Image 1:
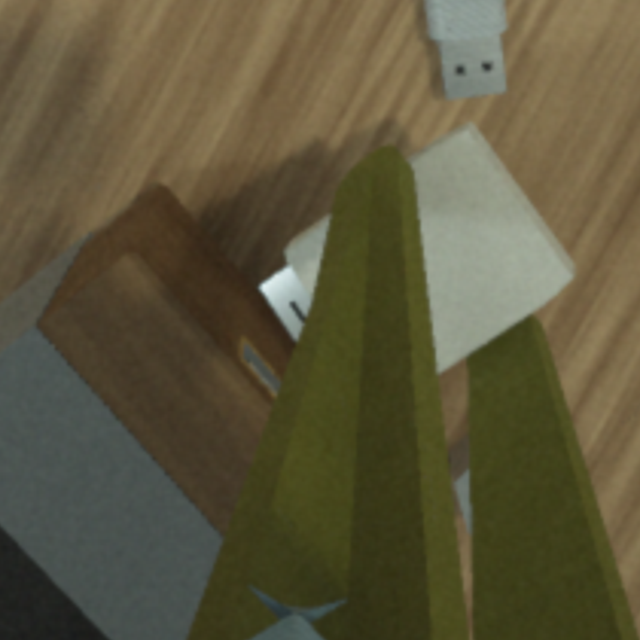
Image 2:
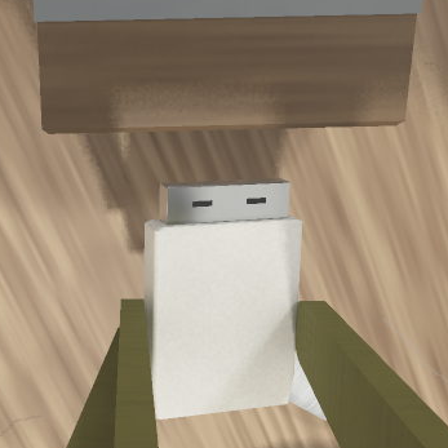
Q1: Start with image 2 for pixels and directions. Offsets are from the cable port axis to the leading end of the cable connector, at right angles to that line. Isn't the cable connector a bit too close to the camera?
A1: Yes
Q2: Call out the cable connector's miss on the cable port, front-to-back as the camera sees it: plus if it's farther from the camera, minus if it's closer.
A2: -3.7 mm
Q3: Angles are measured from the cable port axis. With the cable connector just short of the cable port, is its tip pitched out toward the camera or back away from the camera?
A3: Back away from the camera
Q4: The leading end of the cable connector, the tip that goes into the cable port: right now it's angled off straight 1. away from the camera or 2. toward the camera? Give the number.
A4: 1
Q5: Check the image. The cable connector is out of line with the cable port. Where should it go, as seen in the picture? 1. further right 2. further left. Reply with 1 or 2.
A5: 2
